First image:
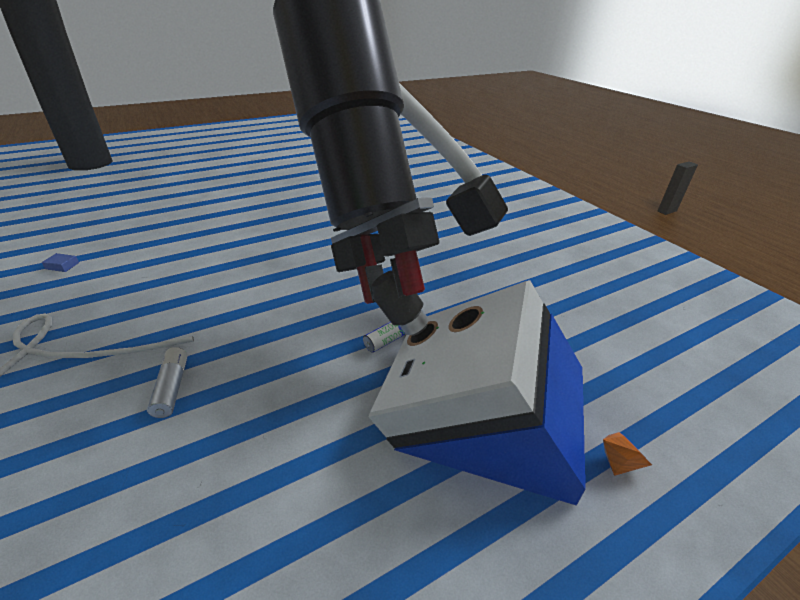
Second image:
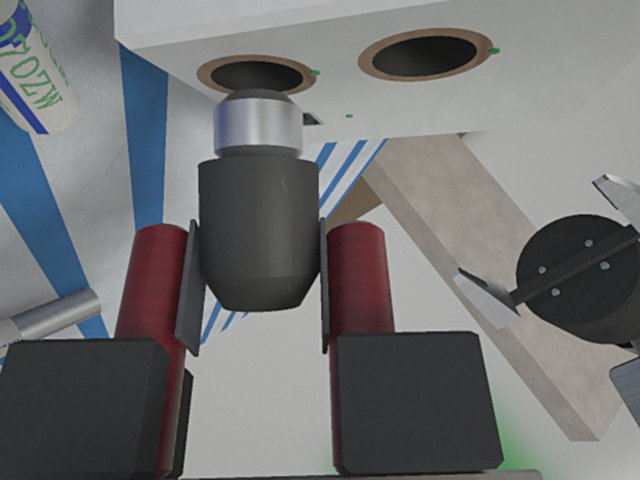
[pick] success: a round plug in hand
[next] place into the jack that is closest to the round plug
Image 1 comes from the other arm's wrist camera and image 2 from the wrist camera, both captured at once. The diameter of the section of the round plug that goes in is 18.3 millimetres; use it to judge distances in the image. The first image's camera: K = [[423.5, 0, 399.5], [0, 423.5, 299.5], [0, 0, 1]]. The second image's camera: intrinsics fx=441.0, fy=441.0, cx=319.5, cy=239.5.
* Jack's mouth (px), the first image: (422, 333)
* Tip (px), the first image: (418, 328)
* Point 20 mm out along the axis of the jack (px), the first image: (405, 310)
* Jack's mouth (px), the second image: (257, 78)
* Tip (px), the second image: (258, 99)
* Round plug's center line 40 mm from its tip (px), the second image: (261, 292)
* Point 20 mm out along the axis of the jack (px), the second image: (259, 175)
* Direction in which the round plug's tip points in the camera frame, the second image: [-0.02, -1.00, -0.01]
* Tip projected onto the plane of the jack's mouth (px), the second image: (257, 78)
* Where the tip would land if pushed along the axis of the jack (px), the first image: (422, 333)
